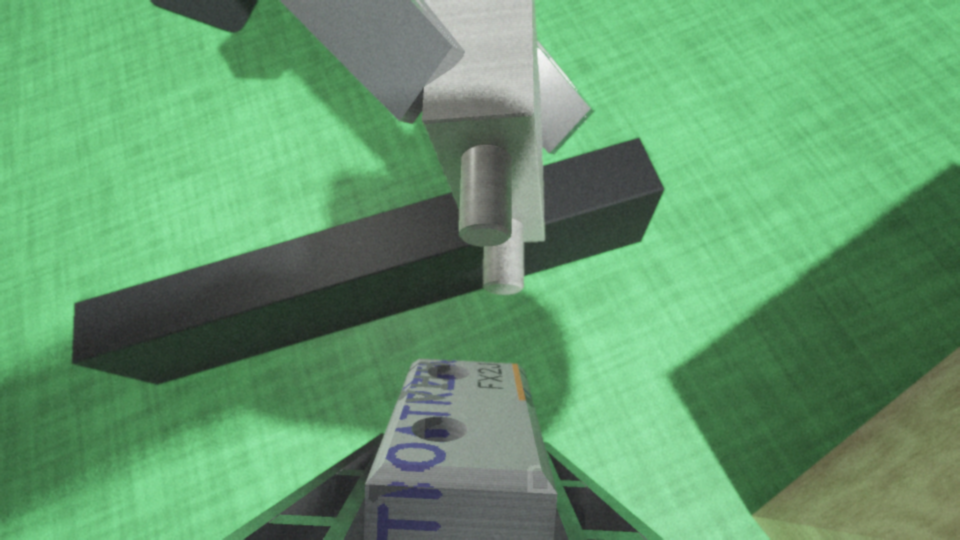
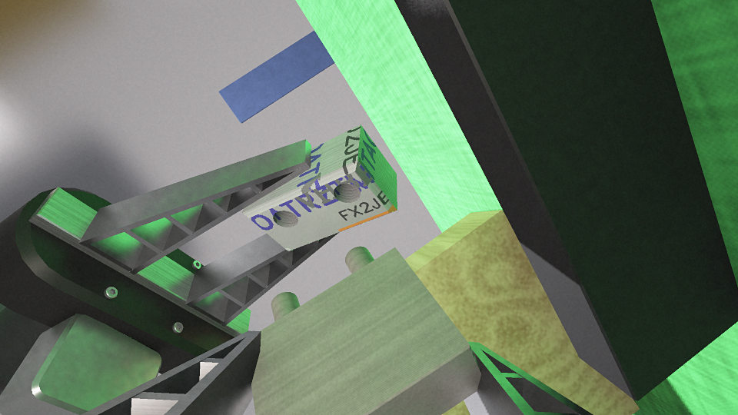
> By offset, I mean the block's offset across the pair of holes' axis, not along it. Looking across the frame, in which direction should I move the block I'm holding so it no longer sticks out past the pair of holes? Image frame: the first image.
To the left.
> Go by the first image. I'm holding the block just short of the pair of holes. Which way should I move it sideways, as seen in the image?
Left.
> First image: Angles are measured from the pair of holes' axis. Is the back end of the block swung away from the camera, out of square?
Yes
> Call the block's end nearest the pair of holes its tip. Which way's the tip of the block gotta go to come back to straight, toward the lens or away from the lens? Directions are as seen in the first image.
Away
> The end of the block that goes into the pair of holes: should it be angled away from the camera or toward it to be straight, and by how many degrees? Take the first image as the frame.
Away from the camera, 28°
